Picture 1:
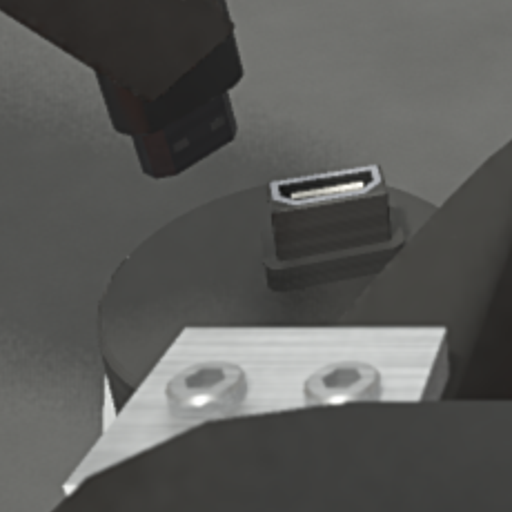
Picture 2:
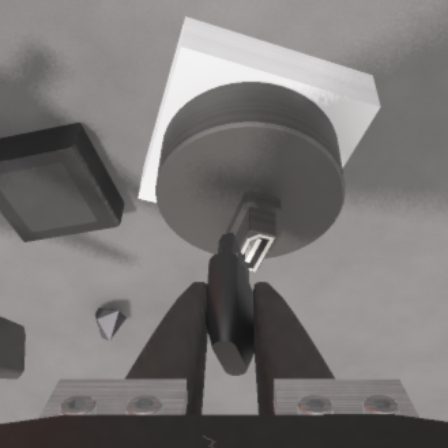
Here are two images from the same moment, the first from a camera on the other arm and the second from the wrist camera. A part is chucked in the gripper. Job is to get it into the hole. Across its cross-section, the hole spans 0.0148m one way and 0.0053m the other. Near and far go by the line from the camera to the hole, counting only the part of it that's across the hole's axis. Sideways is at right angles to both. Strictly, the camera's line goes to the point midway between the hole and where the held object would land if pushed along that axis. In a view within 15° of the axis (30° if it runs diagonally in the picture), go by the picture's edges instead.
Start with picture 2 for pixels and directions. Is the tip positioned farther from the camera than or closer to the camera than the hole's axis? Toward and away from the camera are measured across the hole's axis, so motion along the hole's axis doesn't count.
closer
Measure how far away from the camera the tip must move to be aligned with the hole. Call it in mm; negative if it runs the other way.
20.8
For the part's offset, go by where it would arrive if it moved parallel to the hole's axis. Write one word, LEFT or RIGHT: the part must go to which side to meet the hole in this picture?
RIGHT
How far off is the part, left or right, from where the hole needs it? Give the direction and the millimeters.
5.7 mm left
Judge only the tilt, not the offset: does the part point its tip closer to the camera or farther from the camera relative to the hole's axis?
farther
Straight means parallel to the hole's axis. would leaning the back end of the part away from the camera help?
yes
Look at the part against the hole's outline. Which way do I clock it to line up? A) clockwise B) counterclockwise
A
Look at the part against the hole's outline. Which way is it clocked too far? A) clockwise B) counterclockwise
B
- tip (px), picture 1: x=196, y=153
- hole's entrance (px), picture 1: x=327, y=186
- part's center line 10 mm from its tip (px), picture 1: x=179, y=95
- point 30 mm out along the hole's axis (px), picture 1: x=309, y=23
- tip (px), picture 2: x=232, y=252
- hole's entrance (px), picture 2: x=253, y=252
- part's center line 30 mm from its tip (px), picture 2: x=230, y=347
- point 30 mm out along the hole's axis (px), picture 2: x=253, y=337
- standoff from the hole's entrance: 17.6 mm
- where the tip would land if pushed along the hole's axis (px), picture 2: x=233, y=204
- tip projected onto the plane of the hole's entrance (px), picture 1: x=212, y=251
